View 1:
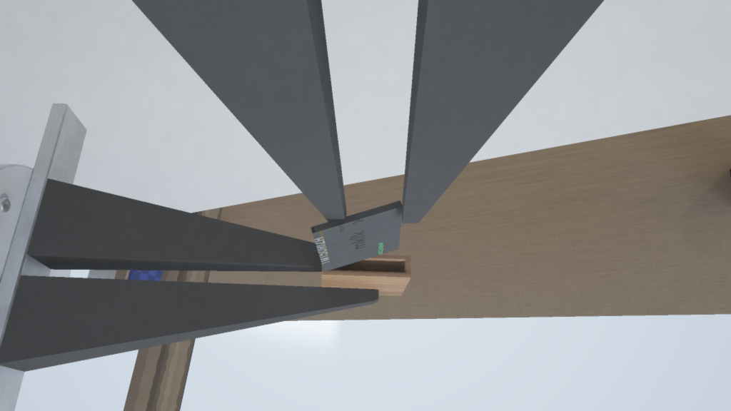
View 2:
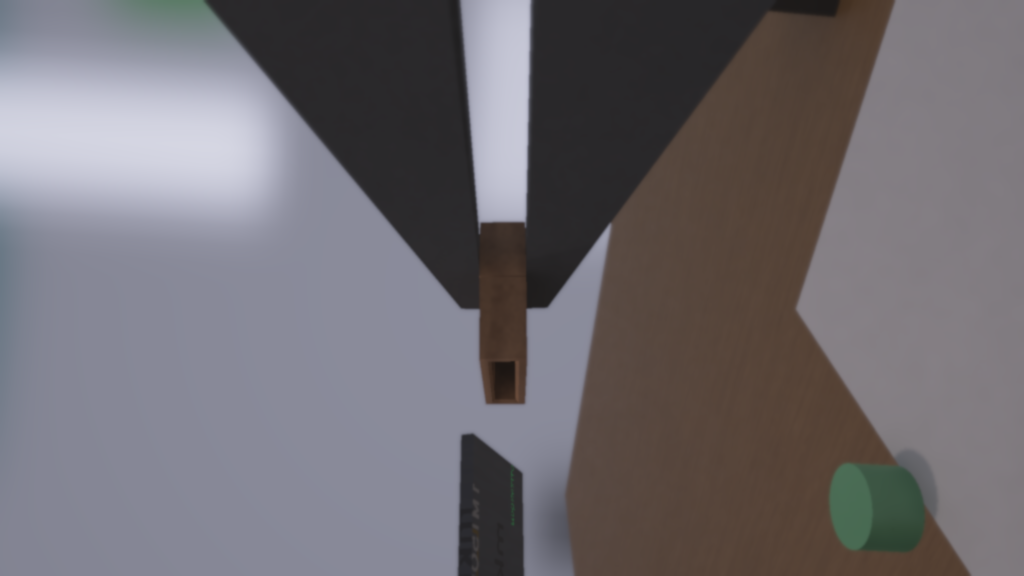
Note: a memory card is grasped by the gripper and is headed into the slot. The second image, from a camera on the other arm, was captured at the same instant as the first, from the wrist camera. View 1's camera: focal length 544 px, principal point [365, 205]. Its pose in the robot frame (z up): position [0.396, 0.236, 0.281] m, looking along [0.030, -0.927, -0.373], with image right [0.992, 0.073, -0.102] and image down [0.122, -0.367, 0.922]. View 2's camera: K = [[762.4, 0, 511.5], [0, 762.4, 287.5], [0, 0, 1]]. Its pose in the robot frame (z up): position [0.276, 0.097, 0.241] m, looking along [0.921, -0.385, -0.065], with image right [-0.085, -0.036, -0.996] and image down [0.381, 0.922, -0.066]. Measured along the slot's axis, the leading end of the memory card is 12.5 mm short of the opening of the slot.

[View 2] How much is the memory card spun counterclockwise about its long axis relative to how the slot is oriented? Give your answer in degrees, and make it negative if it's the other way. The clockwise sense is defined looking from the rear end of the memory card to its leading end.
18
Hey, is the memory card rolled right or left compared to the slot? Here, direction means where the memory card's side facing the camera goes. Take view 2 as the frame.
left
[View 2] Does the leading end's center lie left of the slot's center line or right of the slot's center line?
left
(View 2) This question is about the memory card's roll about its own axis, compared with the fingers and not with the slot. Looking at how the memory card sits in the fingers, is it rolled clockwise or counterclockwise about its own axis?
counterclockwise
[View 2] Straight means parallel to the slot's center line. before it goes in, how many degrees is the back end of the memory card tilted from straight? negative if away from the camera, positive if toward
+6°
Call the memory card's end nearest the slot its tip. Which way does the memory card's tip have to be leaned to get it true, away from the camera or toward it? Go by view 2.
Toward
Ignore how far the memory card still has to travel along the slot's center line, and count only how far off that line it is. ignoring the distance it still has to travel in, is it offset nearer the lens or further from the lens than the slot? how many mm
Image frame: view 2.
nearer the lens, 2.8 mm
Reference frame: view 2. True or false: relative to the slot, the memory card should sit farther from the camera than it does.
True
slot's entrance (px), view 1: [366, 265]
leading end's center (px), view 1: [360, 257]
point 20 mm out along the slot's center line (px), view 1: [372, 244]
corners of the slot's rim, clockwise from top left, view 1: [327, 258], [405, 260], [405, 271], [327, 269]
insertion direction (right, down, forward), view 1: [-0.08, 0.41, 0.91]
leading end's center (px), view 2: [494, 454]
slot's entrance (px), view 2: [504, 384]
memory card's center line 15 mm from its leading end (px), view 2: [494, 550]
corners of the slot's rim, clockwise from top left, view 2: [491, 362], [515, 362], [515, 402], [495, 402]
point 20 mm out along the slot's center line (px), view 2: [505, 503]
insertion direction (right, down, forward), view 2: [-0.01, -0.92, 0.38]
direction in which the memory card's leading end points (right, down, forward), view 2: [-0.01, -0.88, 0.47]
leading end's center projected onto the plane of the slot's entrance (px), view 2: [494, 379]
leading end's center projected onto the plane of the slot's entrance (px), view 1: [358, 269]
